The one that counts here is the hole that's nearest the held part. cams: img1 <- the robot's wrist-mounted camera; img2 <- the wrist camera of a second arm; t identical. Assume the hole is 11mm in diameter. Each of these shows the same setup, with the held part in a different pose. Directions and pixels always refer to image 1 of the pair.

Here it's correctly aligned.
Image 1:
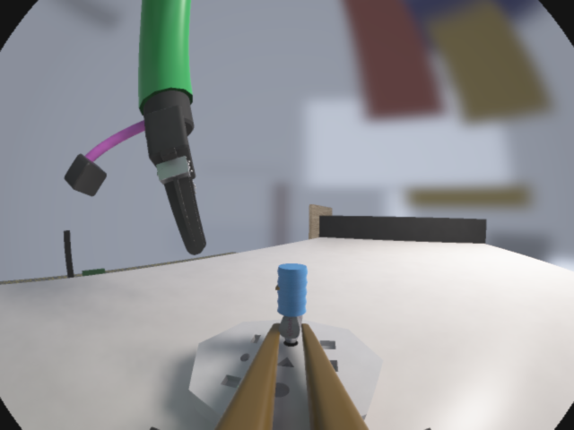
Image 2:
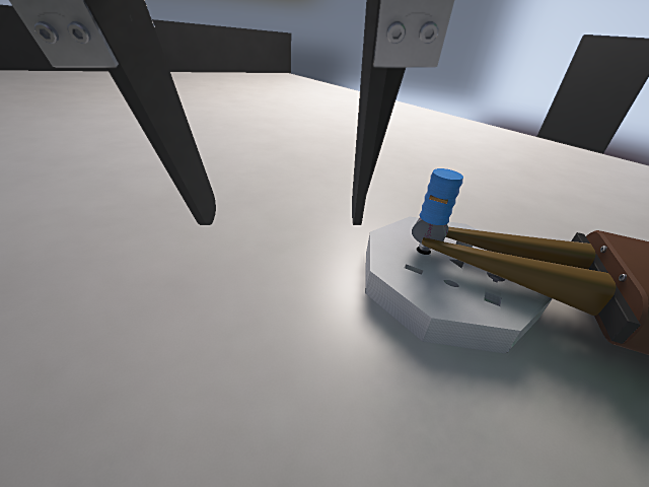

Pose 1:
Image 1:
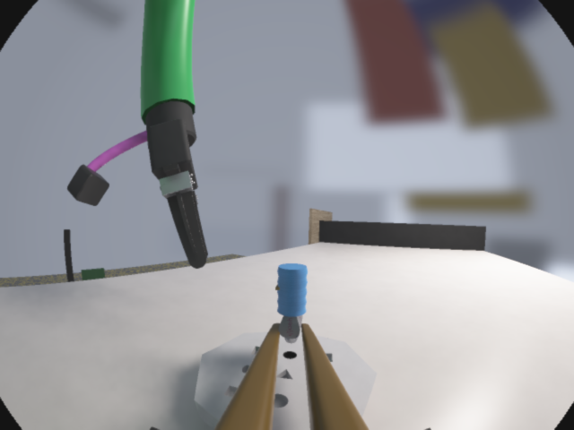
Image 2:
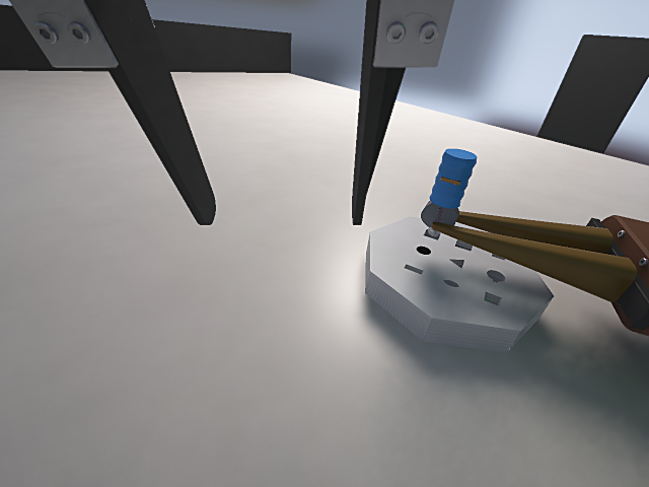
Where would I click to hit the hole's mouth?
(289, 354)
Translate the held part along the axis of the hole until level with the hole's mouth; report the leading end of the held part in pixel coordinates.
(290, 357)
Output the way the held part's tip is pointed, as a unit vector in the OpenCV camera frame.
[-0.02, 1.00, 0.03]
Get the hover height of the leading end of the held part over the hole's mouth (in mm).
17 mm
